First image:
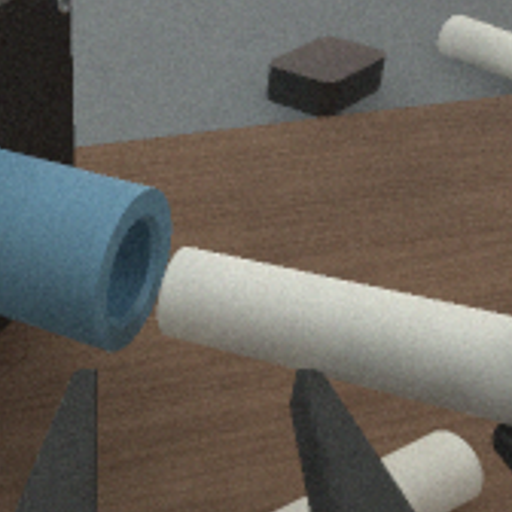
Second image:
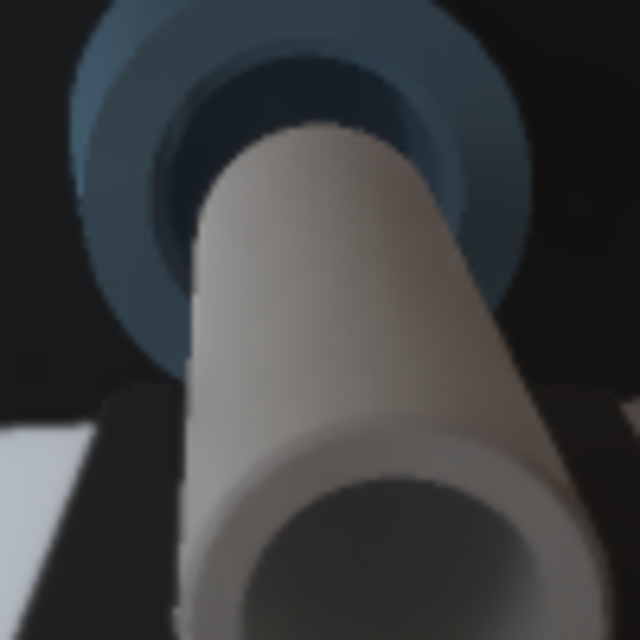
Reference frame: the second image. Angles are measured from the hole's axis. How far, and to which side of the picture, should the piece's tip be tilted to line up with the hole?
4° to the left
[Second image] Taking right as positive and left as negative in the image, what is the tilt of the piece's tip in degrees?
4°
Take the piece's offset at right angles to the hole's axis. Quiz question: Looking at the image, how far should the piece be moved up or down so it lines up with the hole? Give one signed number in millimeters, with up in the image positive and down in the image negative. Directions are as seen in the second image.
+2.4 mm
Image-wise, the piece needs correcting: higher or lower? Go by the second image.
Higher
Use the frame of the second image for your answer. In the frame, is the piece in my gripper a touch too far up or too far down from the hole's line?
down
